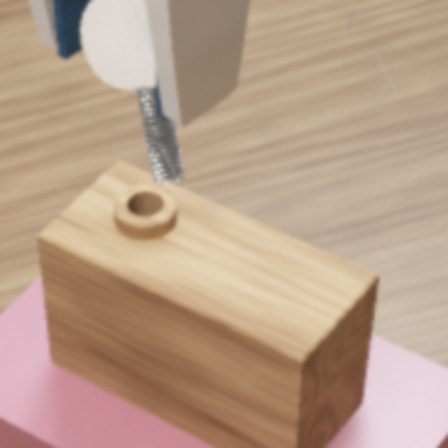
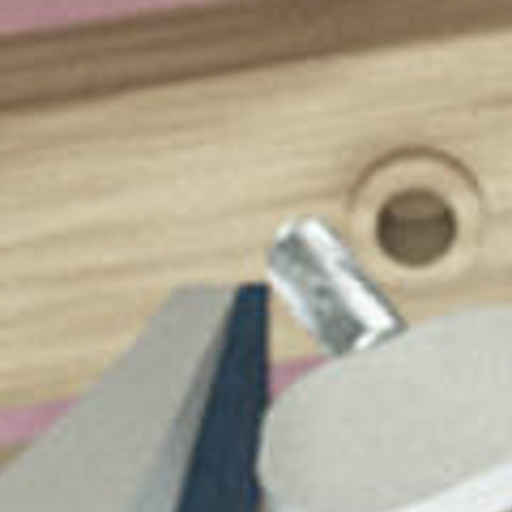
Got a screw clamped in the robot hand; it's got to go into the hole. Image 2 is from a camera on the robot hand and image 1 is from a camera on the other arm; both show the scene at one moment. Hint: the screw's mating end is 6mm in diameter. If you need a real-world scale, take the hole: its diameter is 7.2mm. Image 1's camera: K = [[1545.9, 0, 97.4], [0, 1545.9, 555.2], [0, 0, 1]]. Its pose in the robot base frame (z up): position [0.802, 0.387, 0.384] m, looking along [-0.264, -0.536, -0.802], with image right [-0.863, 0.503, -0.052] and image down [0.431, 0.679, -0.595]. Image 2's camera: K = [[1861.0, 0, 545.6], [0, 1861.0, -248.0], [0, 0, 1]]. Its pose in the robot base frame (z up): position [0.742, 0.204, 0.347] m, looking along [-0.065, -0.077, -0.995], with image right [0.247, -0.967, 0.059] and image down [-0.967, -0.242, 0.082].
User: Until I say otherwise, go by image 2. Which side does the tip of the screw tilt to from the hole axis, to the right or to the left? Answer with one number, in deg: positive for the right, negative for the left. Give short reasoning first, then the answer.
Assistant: Tip at (301, 250)
30 mm back along its center line: (463, 473)
If it were straight, that would be at (266, 418)
The difference has a component of 203.4 px to the right
At about 15.82 px/mm, that's 203.4 / 15.82 = 12.9 mm
Its rear end leans asin(12.9 / 30) = 25° that way, so its tip points to the left
Answer: -25
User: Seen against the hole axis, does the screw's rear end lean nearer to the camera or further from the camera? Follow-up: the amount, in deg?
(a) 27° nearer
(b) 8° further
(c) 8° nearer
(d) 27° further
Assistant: b
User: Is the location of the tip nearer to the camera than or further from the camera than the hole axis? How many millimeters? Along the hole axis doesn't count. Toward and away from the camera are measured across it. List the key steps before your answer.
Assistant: Image 2: tip at (301, 250), hole at (416, 227)
Image 1: tip at (169, 179), hole at (145, 204)
Let g be the gap along the axis, d the offset away from image 2's camera, and s the offset to the right in image 2
s ≈ -9.1 mm
In image 2 it looks 1.9 mm out along the axis: 0.33 g + 0.94 d + 0.08 s = 1.9
In image 1 it looks 4.1 mm out along the axis: 0.76 g + 0.39 d + 0.52 s = 4.1
Solving: g = 12.4 mm, d = -1.6 mm
Answer: nearer, 1.6 mm
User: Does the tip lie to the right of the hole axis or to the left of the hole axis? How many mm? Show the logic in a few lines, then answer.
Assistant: Tip at (301, 250), hole at (416, 227)
Gap along the axis ≈ 12.3 mm
Pushed straight in, it lands at (311, 200)
Its miss has a component of 107.2 px to the left
Scale that way ≈ 11.79 px/mm
Offset = 107.2 / 11.79 = 9.1 mm
Answer: left, 9.1 mm
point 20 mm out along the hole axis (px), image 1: (142, 115)
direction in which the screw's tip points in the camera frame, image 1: [0.21, 0.86, 0.46]
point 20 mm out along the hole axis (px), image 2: (413, 317)
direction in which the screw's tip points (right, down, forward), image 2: [-0.46, -0.25, 0.85]
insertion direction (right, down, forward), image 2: [-0.06, -0.08, 0.99]
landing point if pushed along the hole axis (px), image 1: (170, 232)
